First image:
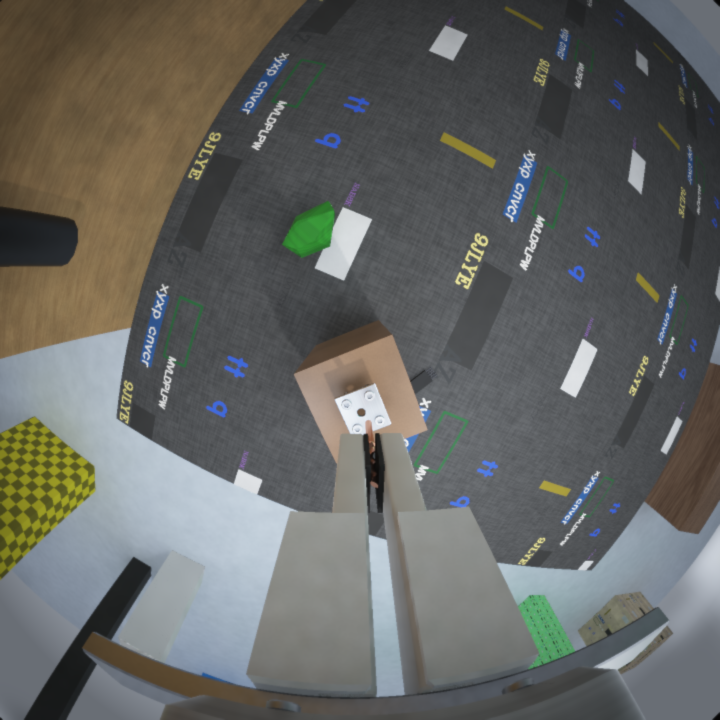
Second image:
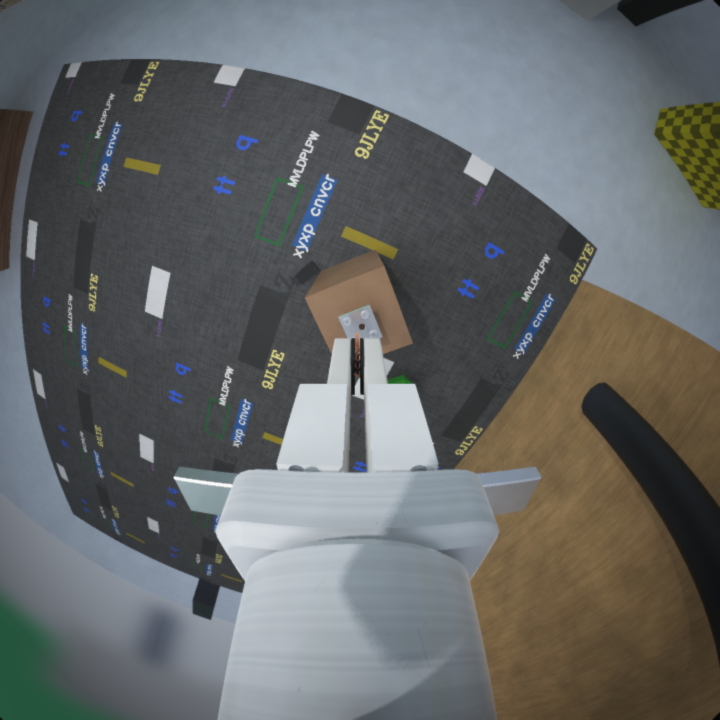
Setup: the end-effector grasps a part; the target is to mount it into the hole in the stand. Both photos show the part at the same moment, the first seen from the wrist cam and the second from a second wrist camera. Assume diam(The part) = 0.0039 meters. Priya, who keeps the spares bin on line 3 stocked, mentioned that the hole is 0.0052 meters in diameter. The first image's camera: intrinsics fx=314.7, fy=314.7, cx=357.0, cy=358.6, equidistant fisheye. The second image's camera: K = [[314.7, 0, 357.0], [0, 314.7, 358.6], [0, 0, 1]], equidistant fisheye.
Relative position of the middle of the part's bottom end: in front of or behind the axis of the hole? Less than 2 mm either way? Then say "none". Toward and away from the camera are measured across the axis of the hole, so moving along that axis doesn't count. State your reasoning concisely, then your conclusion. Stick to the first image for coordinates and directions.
The first image: leading end at [368, 422], hole at [361, 412]
The second image: leading end at [357, 334], hole at [362, 327]
Let g be the gap along the axis, d the offset away from the first image's camera, and s the offset to the right in the first image
s ≈ 3.6 mm
In the first image it looks 5.8 mm out along the axis: 0.36 g + 0.93 d - 0.02 s = 5.8
In the second image it looks 4.8 mm out along the axis: 0.35 g - 0.94 d + 0.03 s = 4.8
Solving: g = 14.9 mm, d = 0.6 mm
Answer: none
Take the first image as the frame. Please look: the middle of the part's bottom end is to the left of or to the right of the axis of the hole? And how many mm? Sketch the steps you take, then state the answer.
Leading end at [368, 422], hole at [361, 412]
Gap along the axis ≈ 14.8 mm
Pushed straight in, it lands at [367, 412]
Its miss has a component of 6.0 px to the right
Scale that way ≈ 1.69 px/mm
Offset = 6.0 / 1.69 = 3.6 mm
Answer: 3.6 mm right
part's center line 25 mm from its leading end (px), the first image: [370, 443]
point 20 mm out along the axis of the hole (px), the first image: [361, 426]
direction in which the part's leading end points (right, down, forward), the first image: [-0.01, -0.20, 0.98]
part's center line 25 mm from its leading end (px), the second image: [357, 348]
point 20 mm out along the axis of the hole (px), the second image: [362, 337]
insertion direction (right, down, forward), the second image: [0.00, -0.44, 0.90]
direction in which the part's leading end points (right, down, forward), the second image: [0.00, -0.44, 0.90]
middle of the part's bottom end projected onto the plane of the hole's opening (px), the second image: [357, 326]
